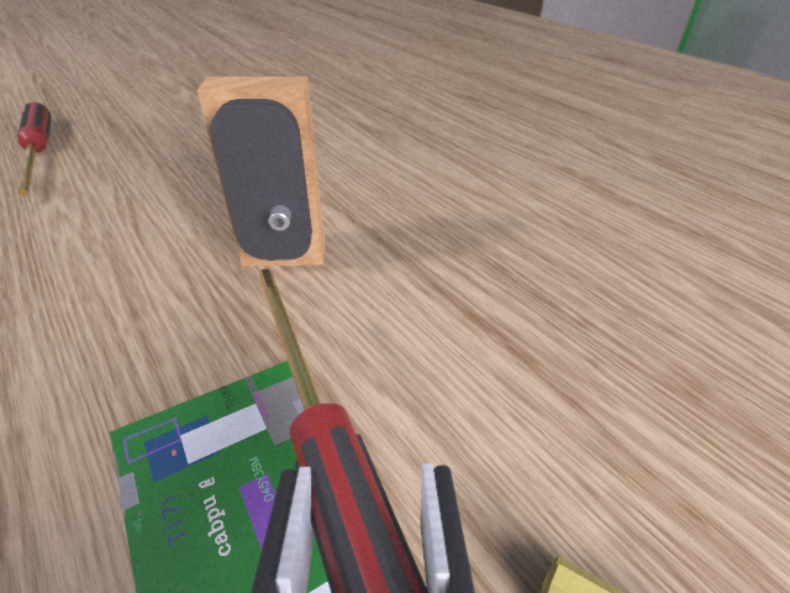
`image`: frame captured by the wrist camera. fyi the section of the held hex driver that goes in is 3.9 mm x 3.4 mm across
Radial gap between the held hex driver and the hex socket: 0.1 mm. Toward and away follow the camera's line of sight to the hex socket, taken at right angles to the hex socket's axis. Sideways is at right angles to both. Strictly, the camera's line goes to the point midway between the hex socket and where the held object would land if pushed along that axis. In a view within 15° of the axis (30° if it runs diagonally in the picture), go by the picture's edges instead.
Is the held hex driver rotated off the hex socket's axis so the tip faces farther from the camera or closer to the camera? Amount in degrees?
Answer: 11 degrees farther

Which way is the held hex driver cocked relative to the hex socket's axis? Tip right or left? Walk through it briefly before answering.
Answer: Tip at (265, 273)
50 mm back along its center line: (306, 389)
If it were straight, that would be at (227, 412)
The difference has a component of 69.3 px right
At about 4.5 px/mm, that's 69.3 / 4.5 = 15.4 mm
Its rear end leans asin(15.4 / 50) = 18° that way, so its tip points left
So: left

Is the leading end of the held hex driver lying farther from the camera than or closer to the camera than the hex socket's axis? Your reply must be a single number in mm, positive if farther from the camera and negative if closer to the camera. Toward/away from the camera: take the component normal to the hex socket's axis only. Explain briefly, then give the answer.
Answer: Tip at (265, 273), hex socket at (278, 222)
Gap along the axis ≈ 27.6 mm
Pushed straight in, it lands at (278, 222)
Its miss has a component of 0.0 px closer to the camera
Scale that way ≈ 2.39 px/mm
Offset = 0.0 / 2.39 = 0.0 mm
So: 0.0

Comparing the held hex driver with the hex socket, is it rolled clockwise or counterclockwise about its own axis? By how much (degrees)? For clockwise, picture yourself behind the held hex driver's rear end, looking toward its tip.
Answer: Unclear from this view: probably between 28 degrees clockwise and 4 degrees counterclockwise. I'd look again from closer, or from another side.

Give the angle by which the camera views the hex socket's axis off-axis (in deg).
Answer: 35

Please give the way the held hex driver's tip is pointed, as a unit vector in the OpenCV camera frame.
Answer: [-0.39, -0.56, 0.73]
